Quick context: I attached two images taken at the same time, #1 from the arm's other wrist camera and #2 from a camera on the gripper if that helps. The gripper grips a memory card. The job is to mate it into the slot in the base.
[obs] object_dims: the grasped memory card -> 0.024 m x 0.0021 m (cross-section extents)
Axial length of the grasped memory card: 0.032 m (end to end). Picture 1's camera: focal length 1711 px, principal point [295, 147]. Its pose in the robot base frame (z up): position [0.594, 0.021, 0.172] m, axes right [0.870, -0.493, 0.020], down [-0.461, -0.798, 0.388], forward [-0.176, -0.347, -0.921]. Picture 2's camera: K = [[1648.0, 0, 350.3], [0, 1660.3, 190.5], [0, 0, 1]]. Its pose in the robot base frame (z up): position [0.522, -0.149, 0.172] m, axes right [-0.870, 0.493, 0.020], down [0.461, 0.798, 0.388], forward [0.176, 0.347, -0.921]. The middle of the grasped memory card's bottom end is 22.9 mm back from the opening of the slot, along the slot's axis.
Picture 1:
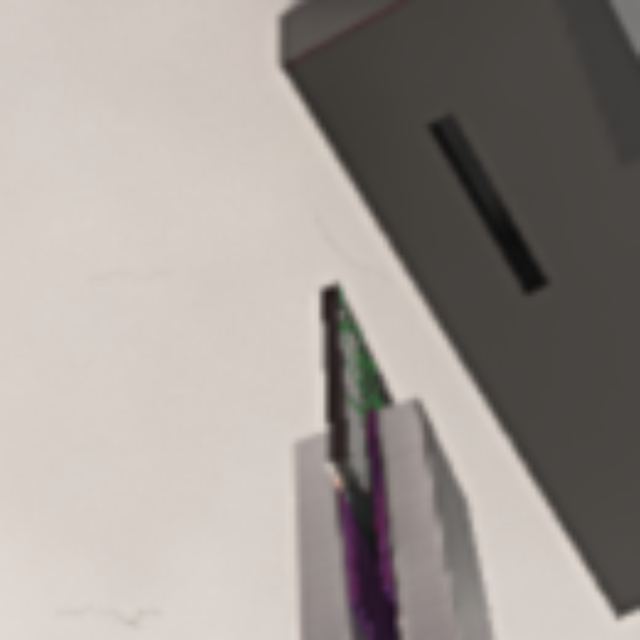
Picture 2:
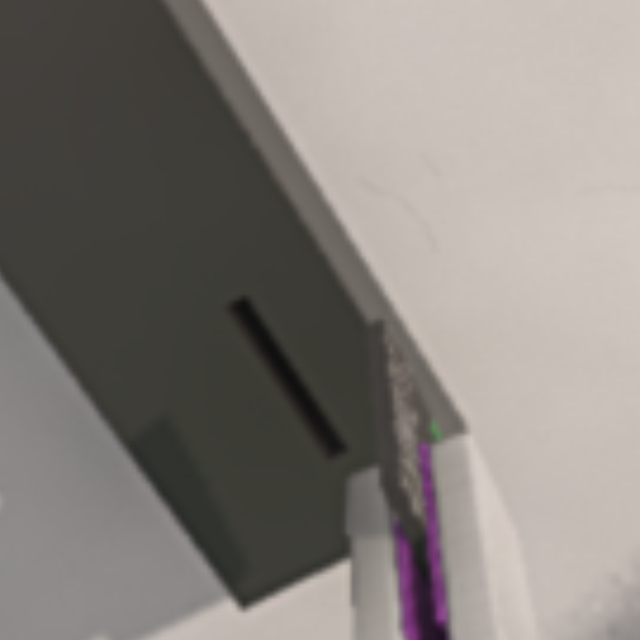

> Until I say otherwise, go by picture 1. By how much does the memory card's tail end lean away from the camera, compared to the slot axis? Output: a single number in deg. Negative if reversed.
0.3
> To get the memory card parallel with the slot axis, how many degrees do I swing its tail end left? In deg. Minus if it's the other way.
-0.7
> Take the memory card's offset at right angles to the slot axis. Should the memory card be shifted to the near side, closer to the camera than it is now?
Yes
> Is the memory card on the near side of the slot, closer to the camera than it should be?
No
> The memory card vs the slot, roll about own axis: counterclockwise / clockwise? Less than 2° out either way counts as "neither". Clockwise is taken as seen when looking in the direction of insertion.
Clockwise
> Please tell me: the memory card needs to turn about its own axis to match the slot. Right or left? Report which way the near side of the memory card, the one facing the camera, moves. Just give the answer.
Left
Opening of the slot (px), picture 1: [489, 206]
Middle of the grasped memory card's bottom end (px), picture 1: [373, 377]
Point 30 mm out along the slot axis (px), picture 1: [527, 333]
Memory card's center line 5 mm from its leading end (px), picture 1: [375, 402]
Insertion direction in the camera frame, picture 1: [-0.02, -0.39, 0.92]
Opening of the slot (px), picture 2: [287, 380]
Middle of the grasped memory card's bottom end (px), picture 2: [418, 410]
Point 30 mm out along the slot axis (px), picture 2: [283, 519]
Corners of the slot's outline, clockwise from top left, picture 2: [223, 306], [246, 294], [349, 450], [326, 462]
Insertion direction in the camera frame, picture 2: [-0.02, -0.39, 0.92]
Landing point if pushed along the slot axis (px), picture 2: [407, 313]
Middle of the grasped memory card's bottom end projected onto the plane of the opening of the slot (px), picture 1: [361, 277]
